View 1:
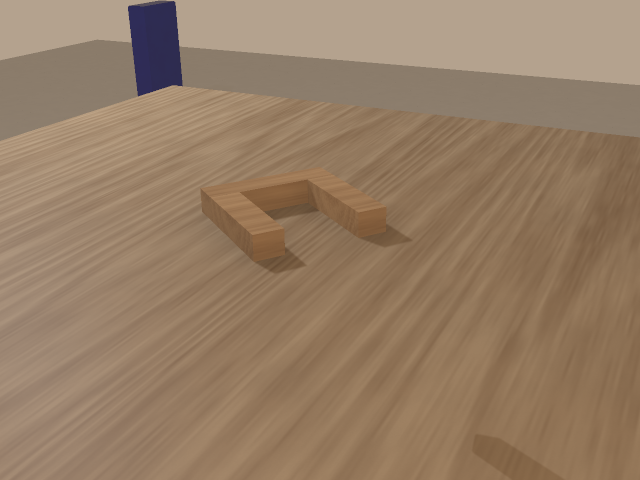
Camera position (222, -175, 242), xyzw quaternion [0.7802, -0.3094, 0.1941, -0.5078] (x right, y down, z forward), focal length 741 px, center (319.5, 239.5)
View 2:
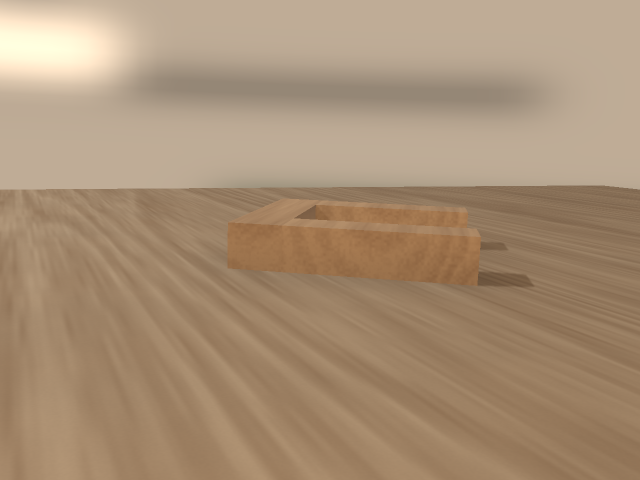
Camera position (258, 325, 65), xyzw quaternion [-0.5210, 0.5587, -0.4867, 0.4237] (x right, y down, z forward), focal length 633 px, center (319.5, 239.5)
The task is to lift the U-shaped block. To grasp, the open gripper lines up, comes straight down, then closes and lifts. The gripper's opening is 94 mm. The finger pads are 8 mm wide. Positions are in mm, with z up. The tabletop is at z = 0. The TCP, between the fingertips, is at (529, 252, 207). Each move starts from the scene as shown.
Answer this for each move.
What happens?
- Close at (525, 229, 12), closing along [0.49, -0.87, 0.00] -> It slips out as the fingers close.
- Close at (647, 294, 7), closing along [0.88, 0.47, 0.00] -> It's held firmly, and lifts cleanly.
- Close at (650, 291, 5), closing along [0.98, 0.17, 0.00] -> It's held firmly, and lifts cleanly.
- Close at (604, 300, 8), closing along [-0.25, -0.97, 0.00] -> It's held firmly, and lifts cleanly.
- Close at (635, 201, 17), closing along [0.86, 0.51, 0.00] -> It slips out as the fingers close.
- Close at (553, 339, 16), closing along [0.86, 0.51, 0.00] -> It slips out as the fingers close.
